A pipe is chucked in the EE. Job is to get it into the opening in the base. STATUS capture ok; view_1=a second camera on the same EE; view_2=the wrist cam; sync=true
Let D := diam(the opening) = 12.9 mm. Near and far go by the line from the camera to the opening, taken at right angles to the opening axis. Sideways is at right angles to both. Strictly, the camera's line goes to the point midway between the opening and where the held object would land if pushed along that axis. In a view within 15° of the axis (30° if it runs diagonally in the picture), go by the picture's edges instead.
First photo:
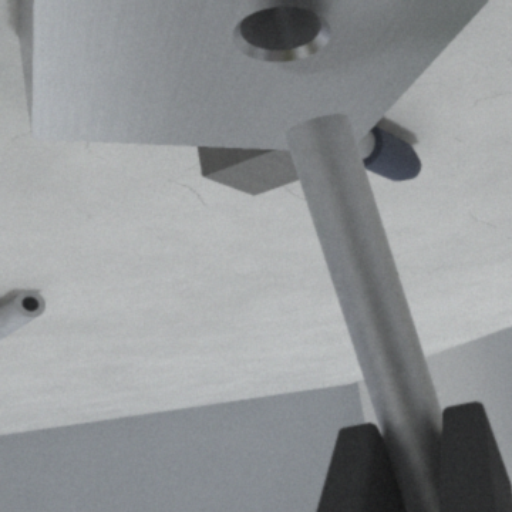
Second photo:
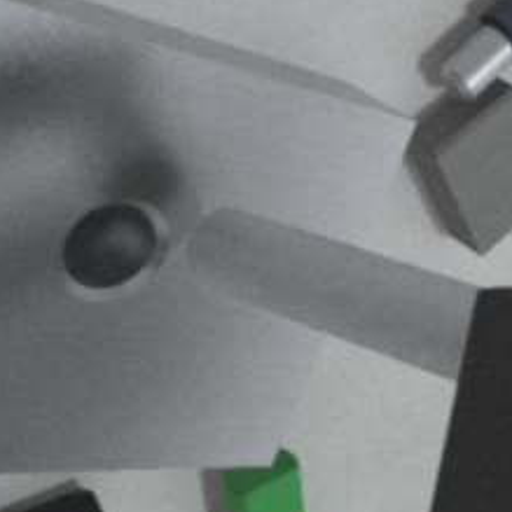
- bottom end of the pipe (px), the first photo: (317,126)
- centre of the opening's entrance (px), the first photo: (282,36)
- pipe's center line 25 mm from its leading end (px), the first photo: (361,265)
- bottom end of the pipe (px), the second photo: (221,247)
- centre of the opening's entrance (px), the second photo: (115,250)
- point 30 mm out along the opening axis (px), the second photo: (224,350)
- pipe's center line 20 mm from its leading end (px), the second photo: (324,284)
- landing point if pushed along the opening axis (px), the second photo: (181,215)
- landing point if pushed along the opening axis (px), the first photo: (306,65)
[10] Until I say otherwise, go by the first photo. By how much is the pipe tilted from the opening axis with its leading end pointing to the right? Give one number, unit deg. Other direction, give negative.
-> -8
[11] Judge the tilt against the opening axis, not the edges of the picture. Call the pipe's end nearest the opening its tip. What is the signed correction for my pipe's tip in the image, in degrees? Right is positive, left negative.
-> 8°
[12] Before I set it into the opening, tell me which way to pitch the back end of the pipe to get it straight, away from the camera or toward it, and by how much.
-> Toward the camera by 11°
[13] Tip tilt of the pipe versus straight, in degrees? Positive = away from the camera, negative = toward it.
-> -11°
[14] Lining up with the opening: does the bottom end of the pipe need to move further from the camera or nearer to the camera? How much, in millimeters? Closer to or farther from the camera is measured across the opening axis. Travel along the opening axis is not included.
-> 9.6 mm nearer
